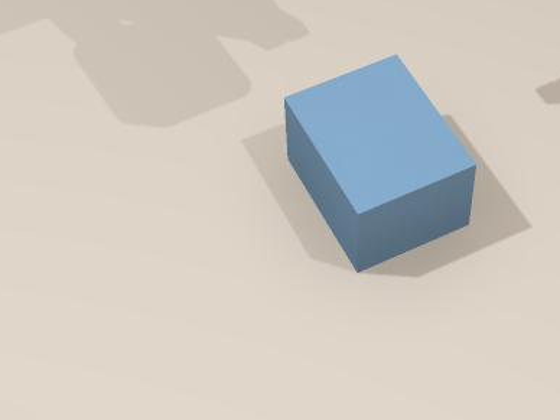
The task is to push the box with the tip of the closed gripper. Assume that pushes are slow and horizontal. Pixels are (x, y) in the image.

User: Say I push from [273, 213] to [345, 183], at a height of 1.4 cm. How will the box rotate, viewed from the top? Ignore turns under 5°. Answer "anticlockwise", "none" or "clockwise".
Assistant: none

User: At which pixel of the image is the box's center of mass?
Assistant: [377, 161]

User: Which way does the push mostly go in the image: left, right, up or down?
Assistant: right
